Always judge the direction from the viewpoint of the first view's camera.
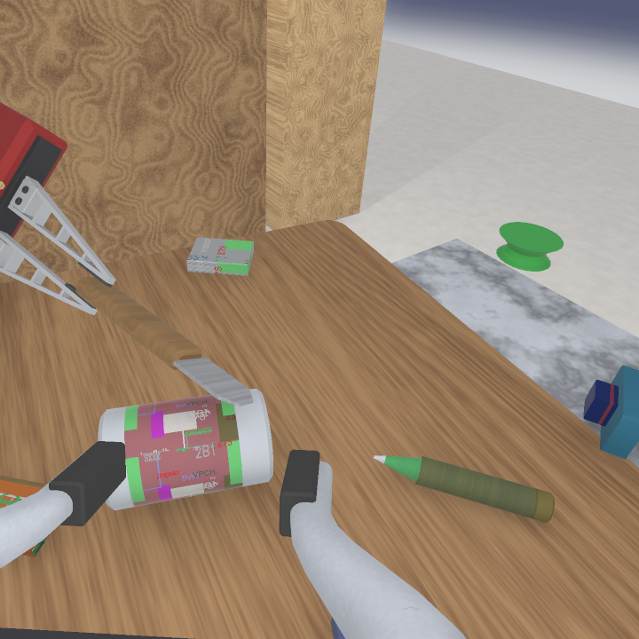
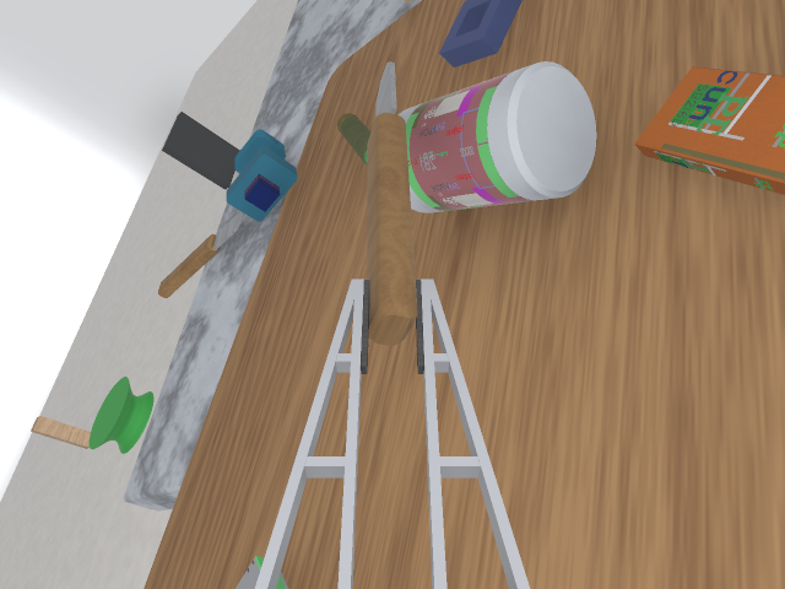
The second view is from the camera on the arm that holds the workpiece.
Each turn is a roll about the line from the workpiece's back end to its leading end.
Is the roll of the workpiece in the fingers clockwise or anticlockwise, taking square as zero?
anticlockwise
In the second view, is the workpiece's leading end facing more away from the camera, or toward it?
away
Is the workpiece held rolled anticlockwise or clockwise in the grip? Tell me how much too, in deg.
anticlockwise, 17°
